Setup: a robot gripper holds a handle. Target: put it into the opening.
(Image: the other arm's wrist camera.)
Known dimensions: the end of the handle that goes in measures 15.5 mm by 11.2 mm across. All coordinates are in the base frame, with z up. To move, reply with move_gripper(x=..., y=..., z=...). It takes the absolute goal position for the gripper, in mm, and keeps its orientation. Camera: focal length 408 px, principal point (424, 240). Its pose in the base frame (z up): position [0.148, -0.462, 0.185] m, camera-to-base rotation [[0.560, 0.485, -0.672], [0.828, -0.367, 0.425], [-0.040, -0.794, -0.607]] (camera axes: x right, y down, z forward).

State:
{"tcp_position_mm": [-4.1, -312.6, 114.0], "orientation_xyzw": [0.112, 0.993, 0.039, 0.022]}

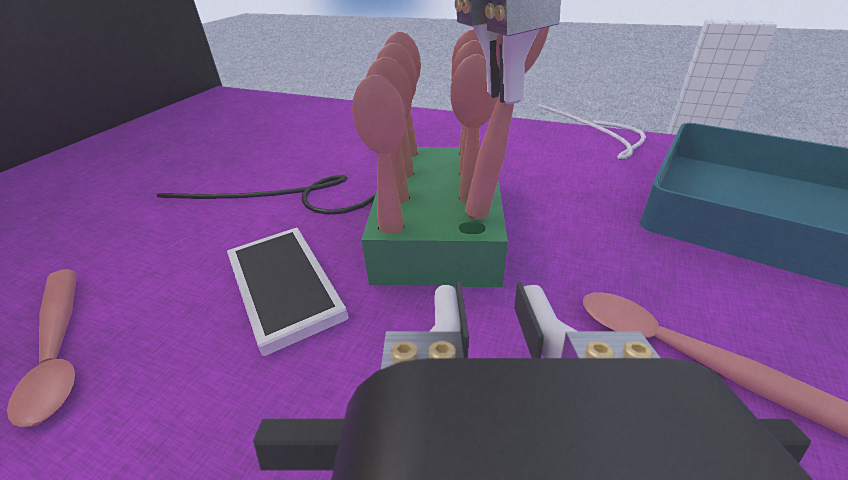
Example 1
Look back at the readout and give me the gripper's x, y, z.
[-4.1, -312.6, 114.0]
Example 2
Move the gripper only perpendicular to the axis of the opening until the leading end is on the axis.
move_gripper(x=1.5, y=-319.8, z=114.0)
